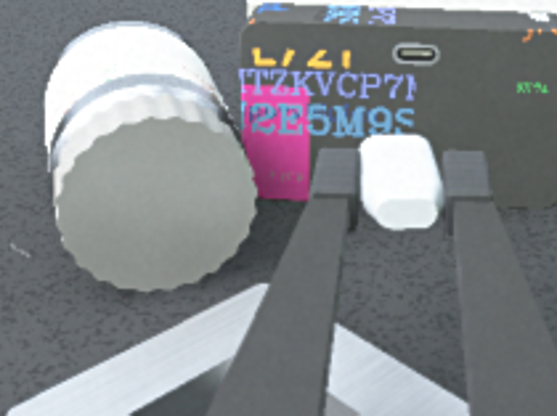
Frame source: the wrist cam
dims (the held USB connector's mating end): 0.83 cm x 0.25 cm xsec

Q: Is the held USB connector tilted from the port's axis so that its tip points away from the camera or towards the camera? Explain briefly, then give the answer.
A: If it were straight, the held USB connector would be seen about 24° from end-on
It's seen about 18° from end-on
Its rear end leans 24 - 18 = 6° towards the camera, so its tip points away from the camera
So: Away
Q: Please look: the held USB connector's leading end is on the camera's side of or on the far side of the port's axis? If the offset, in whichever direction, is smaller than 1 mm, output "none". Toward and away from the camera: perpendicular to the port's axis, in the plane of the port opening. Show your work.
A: Tip at x=392, y=140, port at x=416, y=54
Gap along the axis ≈ 43.0 mm
Pushed straight in, it lands at x=396, y=62
Its miss has a component of 8.6 px away from the camera
Scale that way ≈ 4.21 px/mm
Offset = 8.6 / 4.21 = 2.0 mm
So: Far side
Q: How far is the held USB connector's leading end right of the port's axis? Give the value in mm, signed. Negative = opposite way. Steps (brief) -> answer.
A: Tip at x=392, y=140, port at x=416, y=54
Gap along the axis ≈ 43.0 mm
Pushed straight in, it lands at x=396, y=62
Its miss has a component of 19.7 px left
Scale that way ≈ 4.44 px/mm
Offset = 19.7 / 4.44 = 4.4 mm
So: -4.4
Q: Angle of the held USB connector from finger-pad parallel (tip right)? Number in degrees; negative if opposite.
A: -4
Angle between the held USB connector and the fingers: 8 degrees
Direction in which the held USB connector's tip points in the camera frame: [-0.05, -0.30, 0.95]
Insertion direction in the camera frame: [0.03, -0.41, 0.91]
